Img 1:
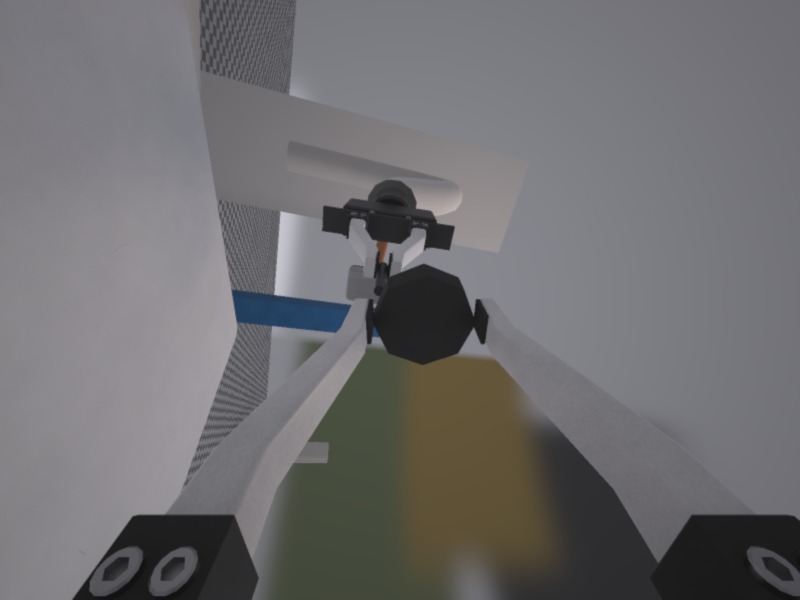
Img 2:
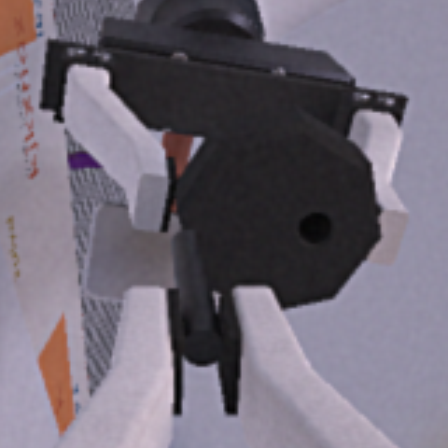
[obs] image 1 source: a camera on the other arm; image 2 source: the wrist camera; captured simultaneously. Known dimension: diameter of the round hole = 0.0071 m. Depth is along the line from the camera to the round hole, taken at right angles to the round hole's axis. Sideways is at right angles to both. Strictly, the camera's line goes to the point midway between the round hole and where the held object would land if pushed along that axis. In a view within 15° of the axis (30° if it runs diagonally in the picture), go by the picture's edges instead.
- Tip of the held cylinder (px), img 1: (379, 291)
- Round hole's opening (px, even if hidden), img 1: (437, 307)
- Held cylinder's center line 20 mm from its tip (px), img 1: (381, 277)
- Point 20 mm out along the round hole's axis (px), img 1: (433, 290)
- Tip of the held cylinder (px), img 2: (187, 244)
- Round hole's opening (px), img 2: (315, 229)
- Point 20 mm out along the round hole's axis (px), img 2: (335, 268)
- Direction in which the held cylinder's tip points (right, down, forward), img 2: [-0.01, -0.42, 0.91]
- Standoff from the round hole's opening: 20.7 mm
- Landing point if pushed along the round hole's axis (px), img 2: (181, 206)
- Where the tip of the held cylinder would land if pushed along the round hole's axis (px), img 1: (376, 308)
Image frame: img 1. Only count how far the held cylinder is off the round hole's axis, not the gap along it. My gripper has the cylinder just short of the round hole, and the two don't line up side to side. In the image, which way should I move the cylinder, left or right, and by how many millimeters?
Right, 29.0 mm
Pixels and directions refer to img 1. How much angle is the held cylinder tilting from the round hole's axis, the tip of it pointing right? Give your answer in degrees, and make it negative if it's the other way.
0
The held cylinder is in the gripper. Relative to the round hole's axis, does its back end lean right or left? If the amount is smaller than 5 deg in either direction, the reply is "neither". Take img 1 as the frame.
neither
